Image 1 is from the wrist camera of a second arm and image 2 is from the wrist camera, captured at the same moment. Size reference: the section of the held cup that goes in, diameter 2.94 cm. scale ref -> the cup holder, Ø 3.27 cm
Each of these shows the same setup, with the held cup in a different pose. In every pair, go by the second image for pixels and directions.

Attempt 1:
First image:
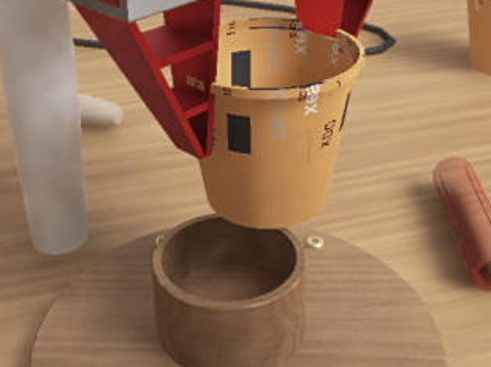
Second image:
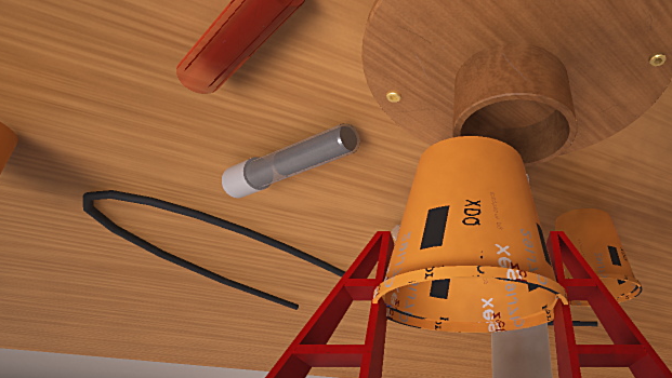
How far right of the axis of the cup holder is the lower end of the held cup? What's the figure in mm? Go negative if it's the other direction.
-13.0
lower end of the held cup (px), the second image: (470, 166)
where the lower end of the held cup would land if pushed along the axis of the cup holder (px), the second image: (471, 134)

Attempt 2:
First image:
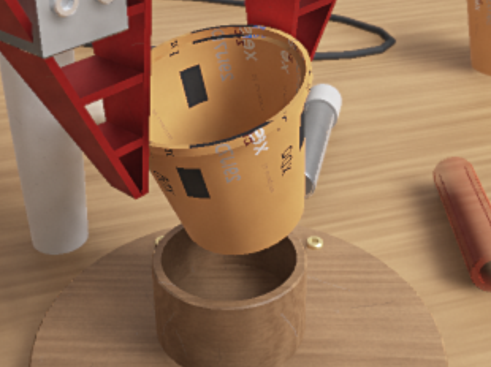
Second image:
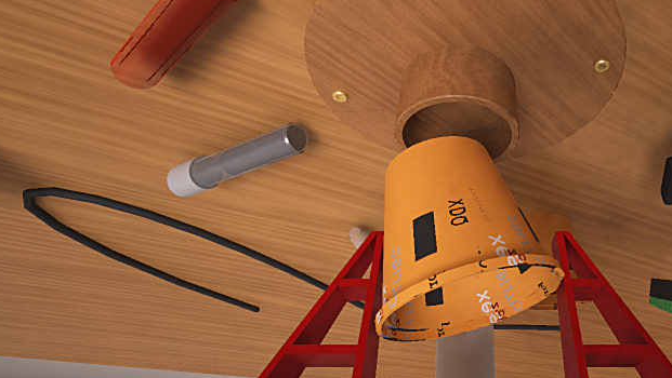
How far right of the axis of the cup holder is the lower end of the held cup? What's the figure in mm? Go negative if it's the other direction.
-5.3
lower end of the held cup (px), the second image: (437, 168)
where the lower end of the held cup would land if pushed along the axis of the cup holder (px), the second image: (439, 137)

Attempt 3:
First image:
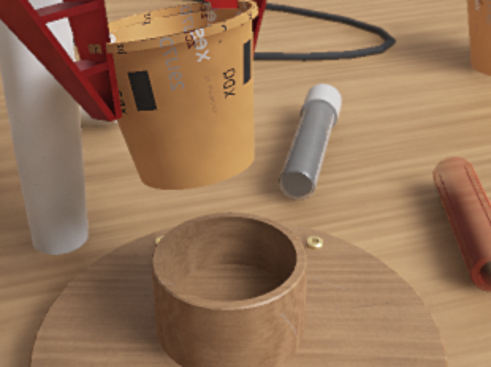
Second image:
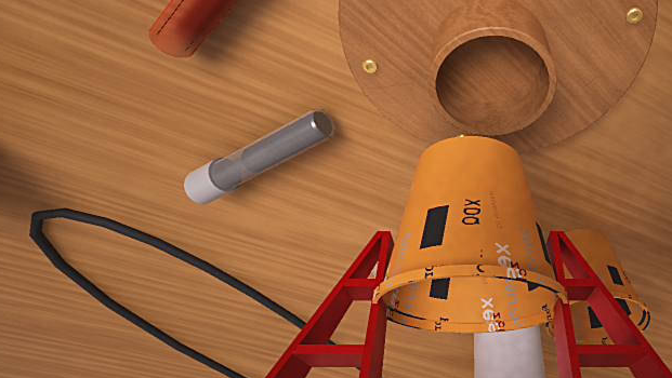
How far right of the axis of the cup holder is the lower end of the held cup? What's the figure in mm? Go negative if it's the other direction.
-7.3
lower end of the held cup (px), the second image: (470, 167)
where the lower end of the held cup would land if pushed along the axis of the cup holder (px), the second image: (469, 132)
